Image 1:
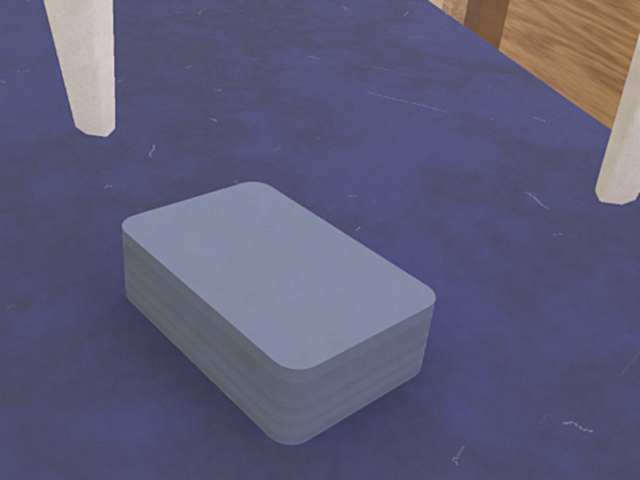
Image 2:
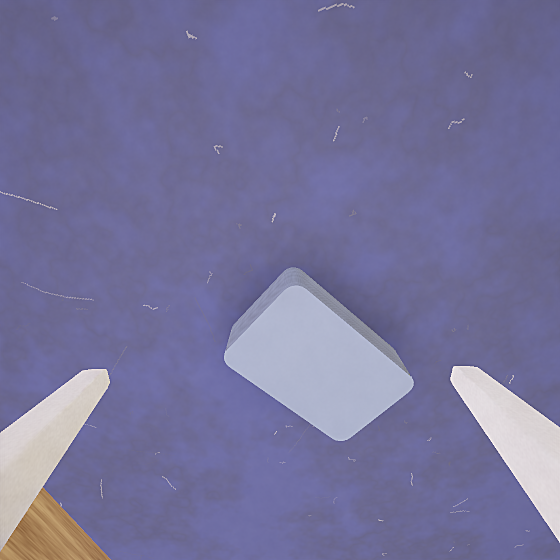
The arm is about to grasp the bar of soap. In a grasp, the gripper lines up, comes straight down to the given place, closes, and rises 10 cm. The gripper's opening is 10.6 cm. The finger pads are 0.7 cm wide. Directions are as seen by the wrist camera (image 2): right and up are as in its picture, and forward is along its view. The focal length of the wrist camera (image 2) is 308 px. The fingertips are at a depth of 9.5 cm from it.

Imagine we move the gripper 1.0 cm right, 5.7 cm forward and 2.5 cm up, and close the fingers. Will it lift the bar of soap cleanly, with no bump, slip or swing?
No

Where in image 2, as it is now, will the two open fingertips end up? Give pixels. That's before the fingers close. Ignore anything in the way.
(192, 288) and (406, 287)

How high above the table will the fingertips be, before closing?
1.6 cm

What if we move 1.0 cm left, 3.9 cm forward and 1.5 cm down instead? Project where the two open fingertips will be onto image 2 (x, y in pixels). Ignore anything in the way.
(136, 381) and (379, 379)

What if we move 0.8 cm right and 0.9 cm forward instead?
(148, 367) and (461, 365)

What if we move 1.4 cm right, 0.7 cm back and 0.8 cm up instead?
(143, 356) and (514, 353)
